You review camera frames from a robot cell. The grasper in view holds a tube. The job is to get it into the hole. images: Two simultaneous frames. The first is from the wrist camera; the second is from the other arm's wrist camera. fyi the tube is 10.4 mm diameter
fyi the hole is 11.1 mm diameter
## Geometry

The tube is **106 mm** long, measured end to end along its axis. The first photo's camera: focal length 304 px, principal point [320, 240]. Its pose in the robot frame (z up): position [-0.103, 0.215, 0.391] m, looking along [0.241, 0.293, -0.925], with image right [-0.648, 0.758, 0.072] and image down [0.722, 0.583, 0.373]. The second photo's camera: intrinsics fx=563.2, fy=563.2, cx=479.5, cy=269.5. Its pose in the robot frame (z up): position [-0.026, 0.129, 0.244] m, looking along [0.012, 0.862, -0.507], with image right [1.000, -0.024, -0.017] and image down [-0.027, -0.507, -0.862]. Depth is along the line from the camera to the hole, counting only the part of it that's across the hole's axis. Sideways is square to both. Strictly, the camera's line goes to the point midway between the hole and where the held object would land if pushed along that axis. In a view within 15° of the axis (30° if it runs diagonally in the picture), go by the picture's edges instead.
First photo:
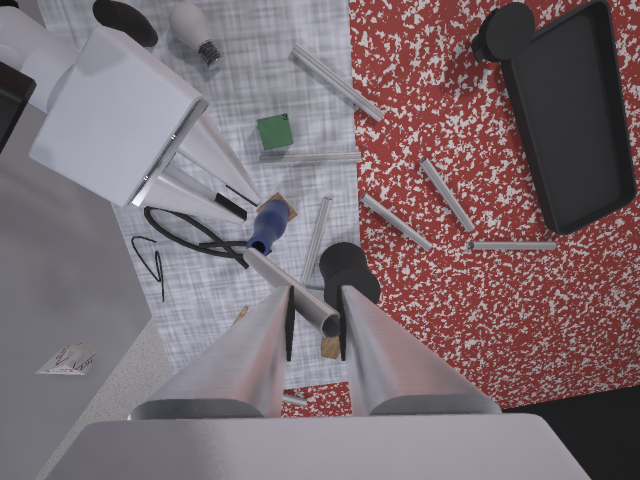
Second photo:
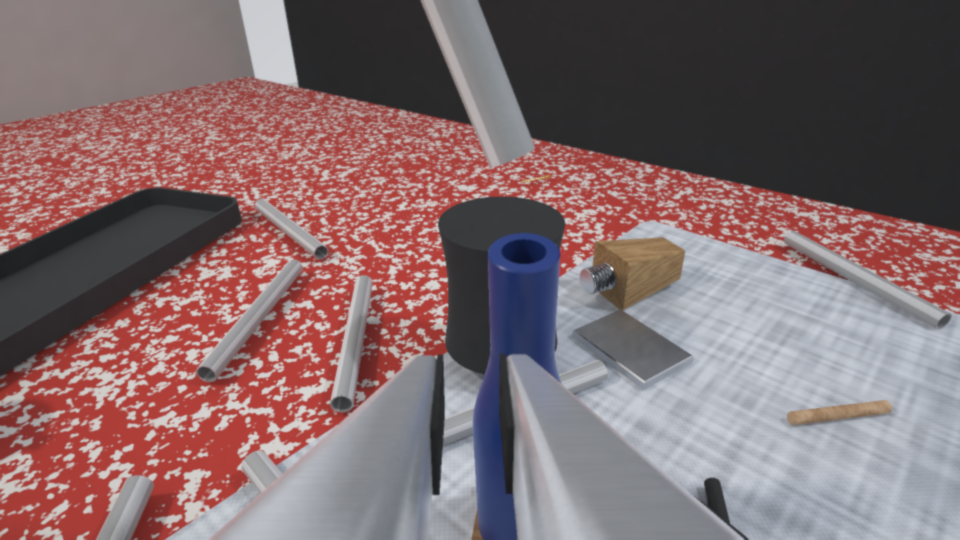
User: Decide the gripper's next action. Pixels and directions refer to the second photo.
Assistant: Tilt the tube's back end 22° right and 17° towards the camera, pivoting on its tip. Move the tube 2.9 mm right and 3.0 mm away from the camera. Then guide it straight in.
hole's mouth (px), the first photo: [258, 248]
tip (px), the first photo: [250, 255]
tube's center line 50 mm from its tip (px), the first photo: [277, 278]
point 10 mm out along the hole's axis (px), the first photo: [255, 252]
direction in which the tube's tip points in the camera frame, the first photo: [-0.48, -0.20, 0.85]
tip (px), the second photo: [512, 157]
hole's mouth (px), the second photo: [523, 251]
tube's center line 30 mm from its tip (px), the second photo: [455, 17]
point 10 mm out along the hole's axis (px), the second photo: [524, 215]
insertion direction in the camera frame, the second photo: [0.03, 0.82, 0.58]
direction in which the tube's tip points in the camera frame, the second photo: [0.39, 0.88, 0.26]
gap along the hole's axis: 25.9 mm
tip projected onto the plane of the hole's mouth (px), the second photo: [512, 258]
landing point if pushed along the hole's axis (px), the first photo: [257, 242]

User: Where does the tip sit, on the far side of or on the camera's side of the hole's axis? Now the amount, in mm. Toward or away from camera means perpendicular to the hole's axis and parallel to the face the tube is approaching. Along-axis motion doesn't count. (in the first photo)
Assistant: camera's side, 3.6 mm
